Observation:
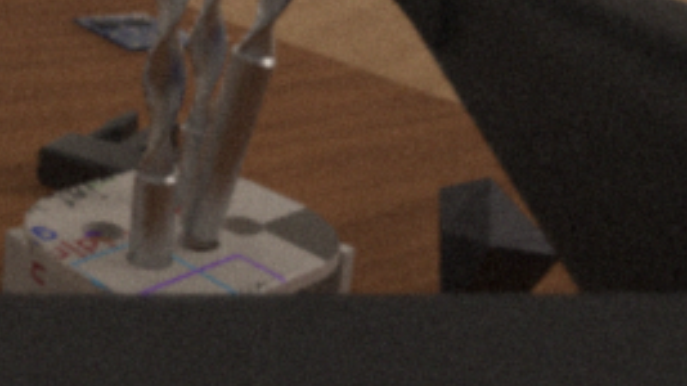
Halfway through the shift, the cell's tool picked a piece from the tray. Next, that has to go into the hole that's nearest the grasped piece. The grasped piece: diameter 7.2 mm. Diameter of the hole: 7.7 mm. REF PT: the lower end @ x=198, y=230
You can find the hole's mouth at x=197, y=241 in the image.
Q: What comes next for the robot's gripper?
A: Tilt the piece's top 11° left and 7° to the far side, pivoting on its lower end. Shift the piece 1.1 mm to the far side. Then push it straight in.
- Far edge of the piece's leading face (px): x=199, y=221
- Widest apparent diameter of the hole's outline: 46 px
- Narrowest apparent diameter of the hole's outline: 20 px
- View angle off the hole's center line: 64°
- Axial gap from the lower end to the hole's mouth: 2.5 mm
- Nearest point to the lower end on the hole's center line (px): x=198, y=227
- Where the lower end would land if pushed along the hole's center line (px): x=197, y=244
